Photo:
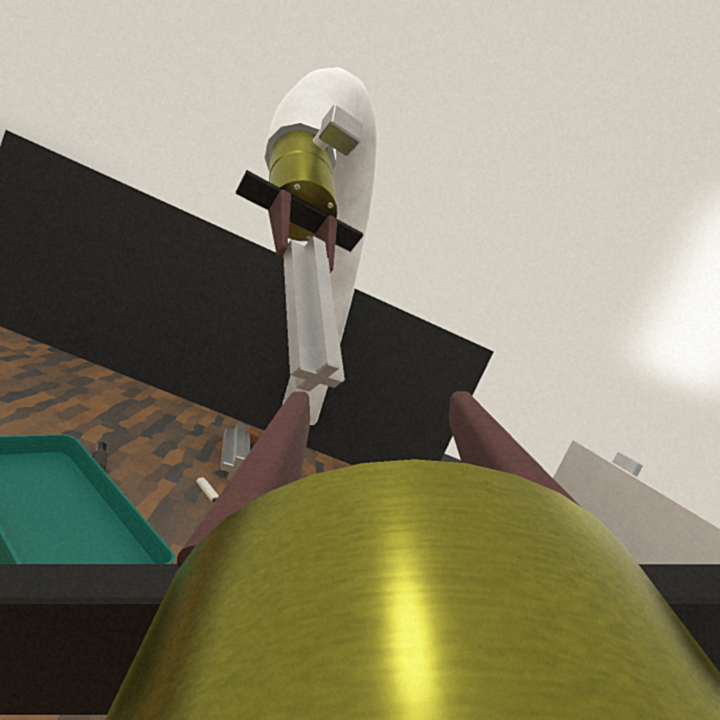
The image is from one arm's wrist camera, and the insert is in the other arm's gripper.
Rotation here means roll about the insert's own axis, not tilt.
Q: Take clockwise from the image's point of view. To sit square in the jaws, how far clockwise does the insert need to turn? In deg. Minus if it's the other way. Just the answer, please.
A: -5
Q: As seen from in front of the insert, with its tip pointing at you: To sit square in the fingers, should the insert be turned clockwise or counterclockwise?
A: counterclockwise
